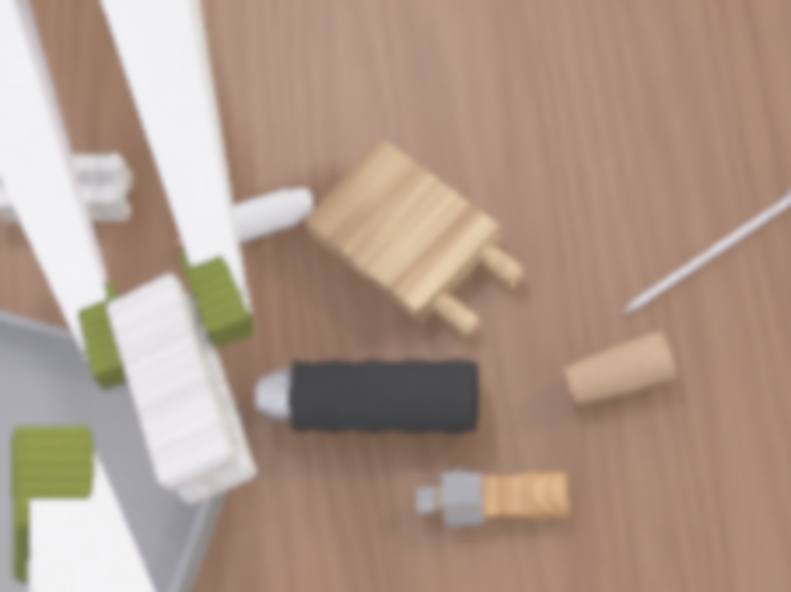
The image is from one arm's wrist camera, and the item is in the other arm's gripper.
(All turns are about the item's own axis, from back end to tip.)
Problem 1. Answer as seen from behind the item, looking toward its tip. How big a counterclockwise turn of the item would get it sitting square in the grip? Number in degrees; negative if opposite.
10
